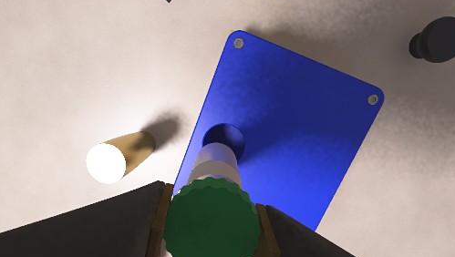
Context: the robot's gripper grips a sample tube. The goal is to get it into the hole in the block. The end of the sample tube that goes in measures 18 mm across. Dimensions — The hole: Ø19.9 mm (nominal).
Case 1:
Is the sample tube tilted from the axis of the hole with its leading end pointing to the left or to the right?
Left
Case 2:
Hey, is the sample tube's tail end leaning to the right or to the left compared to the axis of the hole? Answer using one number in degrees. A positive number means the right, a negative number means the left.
3
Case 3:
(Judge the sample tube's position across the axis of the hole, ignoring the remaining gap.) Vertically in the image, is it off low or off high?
Low
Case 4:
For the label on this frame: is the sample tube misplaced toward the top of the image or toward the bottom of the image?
Bottom
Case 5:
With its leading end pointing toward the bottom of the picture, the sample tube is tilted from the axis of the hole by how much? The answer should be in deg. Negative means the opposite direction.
-1
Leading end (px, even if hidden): (215, 163)
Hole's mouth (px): (223, 145)
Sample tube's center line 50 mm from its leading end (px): (213, 196)
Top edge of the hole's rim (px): (224, 124)
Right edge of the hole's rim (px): (244, 145)
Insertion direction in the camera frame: [0.09, -0.32, 0.95]
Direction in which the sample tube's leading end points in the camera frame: [0.03, -0.33, 0.94]
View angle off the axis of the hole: 9°
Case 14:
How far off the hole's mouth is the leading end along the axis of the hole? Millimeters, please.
Can't tell exactly from nearly end-on: roughly 5 to 24 mm. A look from the side would settle it.
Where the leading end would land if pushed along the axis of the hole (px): (218, 156)
